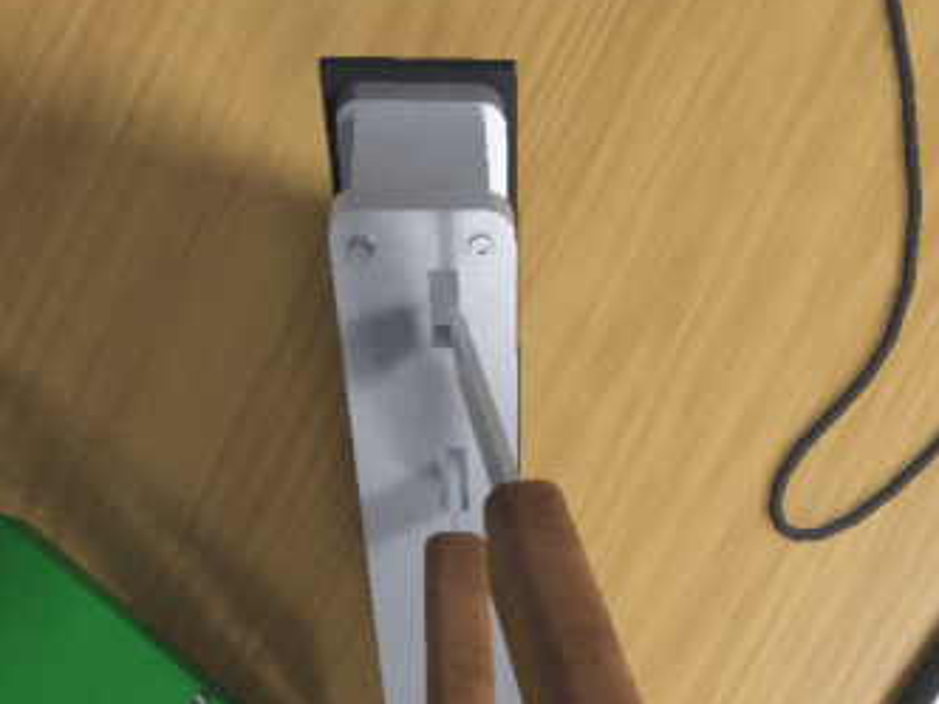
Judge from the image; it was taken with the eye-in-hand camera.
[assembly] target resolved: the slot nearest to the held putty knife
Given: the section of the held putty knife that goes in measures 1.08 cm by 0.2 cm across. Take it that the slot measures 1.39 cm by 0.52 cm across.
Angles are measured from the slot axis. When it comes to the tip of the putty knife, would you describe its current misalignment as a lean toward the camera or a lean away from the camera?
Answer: Away

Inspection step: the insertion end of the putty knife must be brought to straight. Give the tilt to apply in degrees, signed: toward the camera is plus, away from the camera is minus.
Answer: 6°

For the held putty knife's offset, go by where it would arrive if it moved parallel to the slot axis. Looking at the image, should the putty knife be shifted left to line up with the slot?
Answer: Yes

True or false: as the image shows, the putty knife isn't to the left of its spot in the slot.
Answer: True

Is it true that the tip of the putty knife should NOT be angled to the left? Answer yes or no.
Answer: yes
